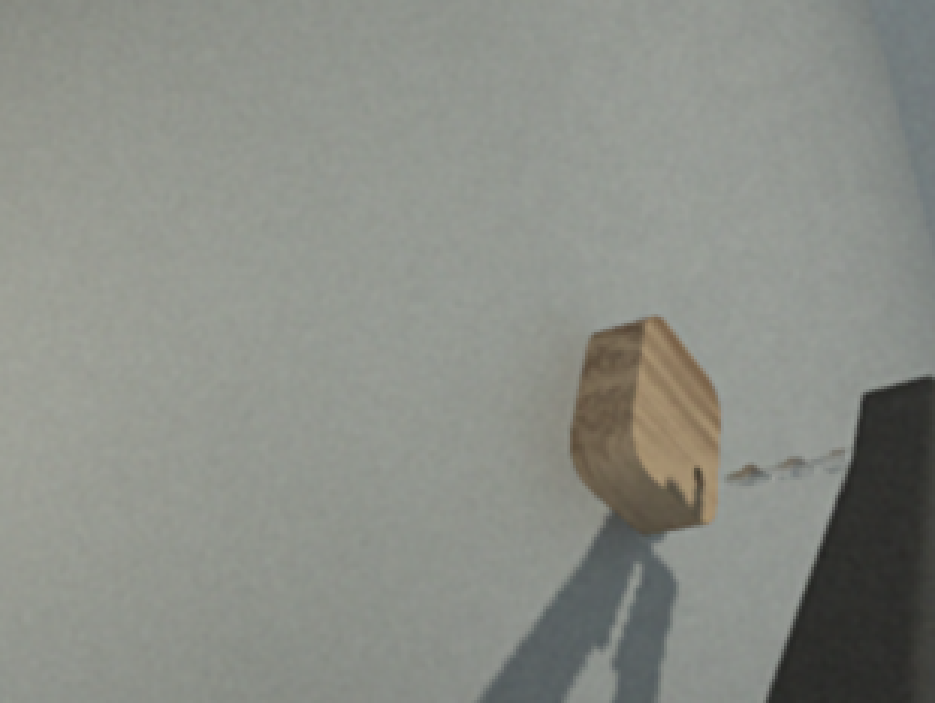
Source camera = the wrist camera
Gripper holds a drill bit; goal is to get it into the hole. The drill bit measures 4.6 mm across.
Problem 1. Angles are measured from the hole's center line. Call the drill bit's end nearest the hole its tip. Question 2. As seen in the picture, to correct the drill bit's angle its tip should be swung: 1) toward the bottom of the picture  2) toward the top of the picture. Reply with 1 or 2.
1
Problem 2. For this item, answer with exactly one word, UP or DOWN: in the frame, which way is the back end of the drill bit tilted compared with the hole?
DOWN
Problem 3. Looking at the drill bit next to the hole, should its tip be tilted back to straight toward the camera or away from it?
Its tip should be tilted back toward the camera.
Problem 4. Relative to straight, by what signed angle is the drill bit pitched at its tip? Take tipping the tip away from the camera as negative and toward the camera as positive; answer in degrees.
-21°
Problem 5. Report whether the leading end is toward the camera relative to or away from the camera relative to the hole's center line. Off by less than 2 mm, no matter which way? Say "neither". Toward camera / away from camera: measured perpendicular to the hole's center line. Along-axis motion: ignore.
toward
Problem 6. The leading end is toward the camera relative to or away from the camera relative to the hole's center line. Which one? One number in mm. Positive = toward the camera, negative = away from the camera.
3.5
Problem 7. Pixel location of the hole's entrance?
(698, 477)
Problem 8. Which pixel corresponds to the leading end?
(732, 477)
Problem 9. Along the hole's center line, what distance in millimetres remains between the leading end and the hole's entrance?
9.2 mm
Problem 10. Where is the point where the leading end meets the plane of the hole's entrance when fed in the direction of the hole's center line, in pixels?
(693, 485)
